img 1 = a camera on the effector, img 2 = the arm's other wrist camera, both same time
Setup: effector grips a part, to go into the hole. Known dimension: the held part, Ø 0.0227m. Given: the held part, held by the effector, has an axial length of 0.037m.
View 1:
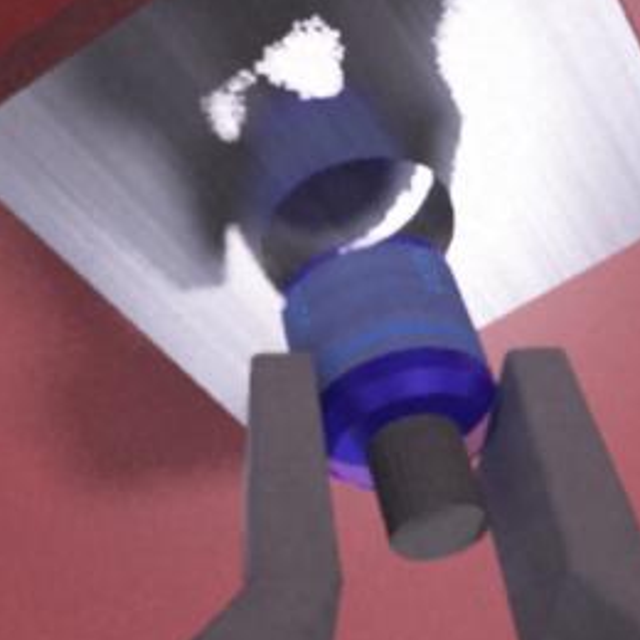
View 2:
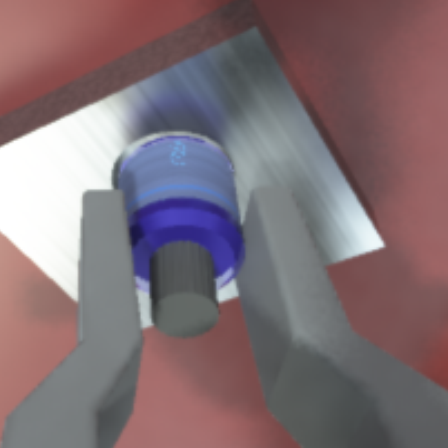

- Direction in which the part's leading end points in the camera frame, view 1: [-0.18, -0.74, 0.64]
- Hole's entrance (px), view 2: (172, 177)
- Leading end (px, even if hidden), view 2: (175, 175)
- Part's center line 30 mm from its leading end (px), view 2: (182, 285)
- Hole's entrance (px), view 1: (359, 239)
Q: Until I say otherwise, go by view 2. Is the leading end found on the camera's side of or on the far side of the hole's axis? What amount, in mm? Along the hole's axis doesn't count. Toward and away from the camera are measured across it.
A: Camera's side, 4.6 mm
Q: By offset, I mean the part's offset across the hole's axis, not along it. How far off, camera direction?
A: 4.6 mm too close to the camera.
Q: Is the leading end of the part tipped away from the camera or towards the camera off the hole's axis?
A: Away
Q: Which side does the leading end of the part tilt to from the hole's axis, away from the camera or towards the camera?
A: Away
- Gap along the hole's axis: 4.0 mm
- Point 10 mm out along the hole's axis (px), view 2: (174, 213)
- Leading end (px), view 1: (364, 287)
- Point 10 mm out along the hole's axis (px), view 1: (377, 291)
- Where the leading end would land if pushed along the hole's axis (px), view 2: (174, 161)
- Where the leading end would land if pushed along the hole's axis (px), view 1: (357, 267)
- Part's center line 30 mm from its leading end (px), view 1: (424, 482)
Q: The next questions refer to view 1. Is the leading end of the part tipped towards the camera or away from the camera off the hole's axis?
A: Towards
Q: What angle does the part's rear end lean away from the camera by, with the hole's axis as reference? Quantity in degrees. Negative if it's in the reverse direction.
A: 5
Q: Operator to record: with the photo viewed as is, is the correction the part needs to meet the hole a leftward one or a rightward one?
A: Rightward
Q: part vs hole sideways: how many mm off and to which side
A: 1.4 mm, left
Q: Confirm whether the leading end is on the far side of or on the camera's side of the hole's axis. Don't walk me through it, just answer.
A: Far side
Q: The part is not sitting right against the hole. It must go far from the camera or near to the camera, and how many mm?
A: Near to the camera, by 4.4 mm.
